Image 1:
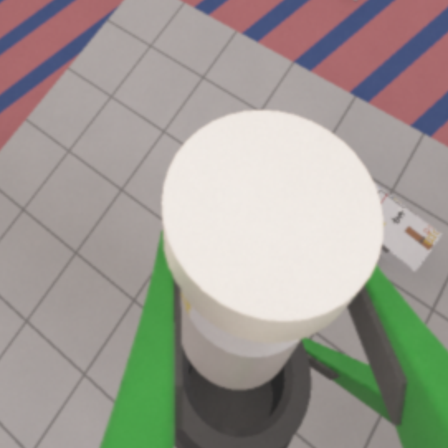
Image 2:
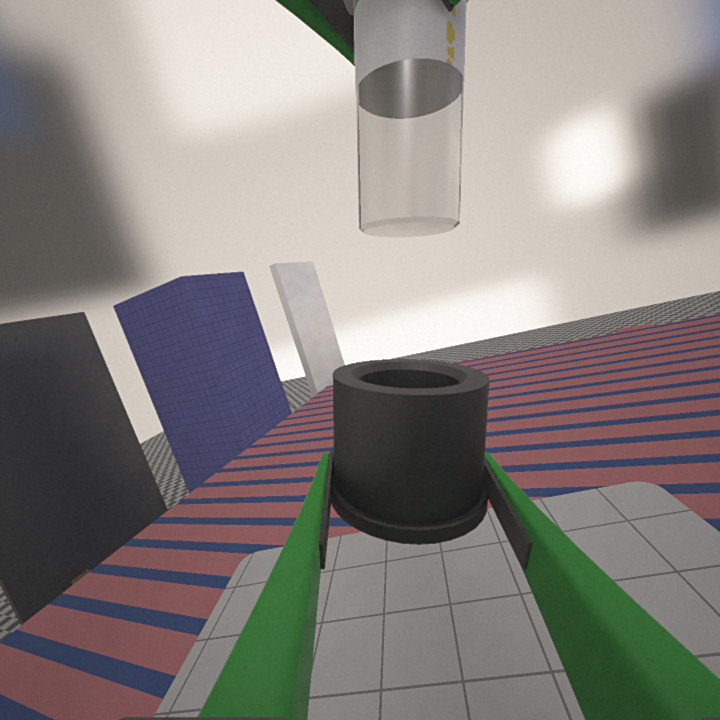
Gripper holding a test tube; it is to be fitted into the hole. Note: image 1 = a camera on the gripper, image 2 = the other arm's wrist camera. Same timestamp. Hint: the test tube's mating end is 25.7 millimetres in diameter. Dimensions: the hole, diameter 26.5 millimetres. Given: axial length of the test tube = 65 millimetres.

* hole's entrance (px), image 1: (237, 369)
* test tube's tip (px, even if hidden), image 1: (235, 324)
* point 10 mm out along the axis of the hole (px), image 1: (240, 360)
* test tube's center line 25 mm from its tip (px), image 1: (245, 290)
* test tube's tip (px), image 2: (408, 230)
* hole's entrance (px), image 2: (408, 372)
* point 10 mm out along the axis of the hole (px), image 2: (409, 335)
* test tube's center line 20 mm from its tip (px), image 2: (408, 146)
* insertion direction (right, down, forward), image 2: [0.00, 0.99, 0.16]
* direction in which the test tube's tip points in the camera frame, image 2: [0.02, 0.98, 0.18]
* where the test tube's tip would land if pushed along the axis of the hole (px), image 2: (405, 370)
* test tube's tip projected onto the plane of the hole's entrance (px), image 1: (225, 364)

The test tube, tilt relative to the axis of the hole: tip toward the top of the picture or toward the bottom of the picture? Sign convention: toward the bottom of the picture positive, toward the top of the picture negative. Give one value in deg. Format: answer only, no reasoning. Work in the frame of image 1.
-1.5

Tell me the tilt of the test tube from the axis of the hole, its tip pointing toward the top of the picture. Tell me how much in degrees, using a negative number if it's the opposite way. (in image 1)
+1.5

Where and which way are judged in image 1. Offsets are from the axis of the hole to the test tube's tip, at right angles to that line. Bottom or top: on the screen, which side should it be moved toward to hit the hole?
bottom

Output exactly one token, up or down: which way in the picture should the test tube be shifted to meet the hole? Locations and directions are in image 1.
down

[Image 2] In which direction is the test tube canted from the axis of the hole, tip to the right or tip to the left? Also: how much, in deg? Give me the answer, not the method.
1.2 degrees right
